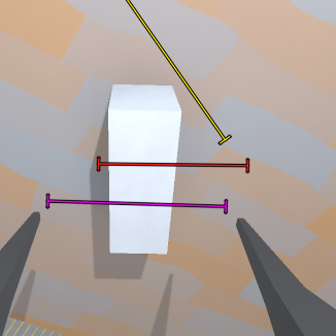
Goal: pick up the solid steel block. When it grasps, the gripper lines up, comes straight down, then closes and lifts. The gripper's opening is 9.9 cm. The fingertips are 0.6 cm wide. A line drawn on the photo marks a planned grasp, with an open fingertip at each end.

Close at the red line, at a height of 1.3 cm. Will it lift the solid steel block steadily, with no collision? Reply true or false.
true
